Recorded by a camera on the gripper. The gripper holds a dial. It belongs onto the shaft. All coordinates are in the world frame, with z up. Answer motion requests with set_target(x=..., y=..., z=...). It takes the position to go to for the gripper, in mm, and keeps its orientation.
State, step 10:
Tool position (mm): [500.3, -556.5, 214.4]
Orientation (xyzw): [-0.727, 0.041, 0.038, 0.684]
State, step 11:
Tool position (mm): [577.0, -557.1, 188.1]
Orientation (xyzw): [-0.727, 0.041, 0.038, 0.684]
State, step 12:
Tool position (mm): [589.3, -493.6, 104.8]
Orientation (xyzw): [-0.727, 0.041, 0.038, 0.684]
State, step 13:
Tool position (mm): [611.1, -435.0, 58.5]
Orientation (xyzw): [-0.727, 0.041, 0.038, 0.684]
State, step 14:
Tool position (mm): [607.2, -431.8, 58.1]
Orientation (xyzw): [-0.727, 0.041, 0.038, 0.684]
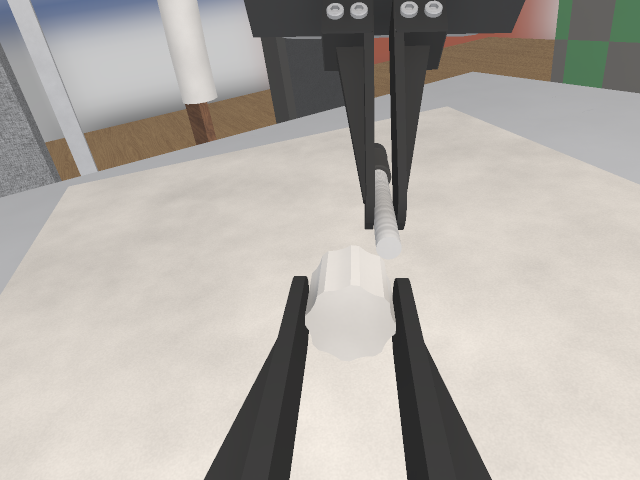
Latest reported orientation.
[-0.727, 0.041, 0.038, 0.684]

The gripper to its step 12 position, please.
set_target(x=589.3, y=-493.6, z=104.8)
